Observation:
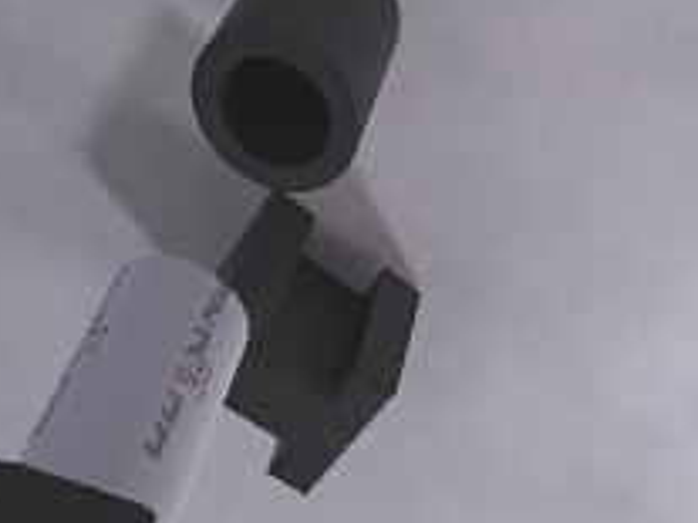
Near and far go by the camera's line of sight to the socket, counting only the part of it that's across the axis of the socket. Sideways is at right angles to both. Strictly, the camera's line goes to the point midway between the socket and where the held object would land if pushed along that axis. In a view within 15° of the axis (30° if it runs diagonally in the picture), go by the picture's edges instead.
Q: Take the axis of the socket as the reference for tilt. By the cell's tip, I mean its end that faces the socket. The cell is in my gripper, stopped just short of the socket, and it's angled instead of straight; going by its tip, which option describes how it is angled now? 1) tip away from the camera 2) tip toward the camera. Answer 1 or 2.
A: 2
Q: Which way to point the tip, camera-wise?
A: Away from the camera.
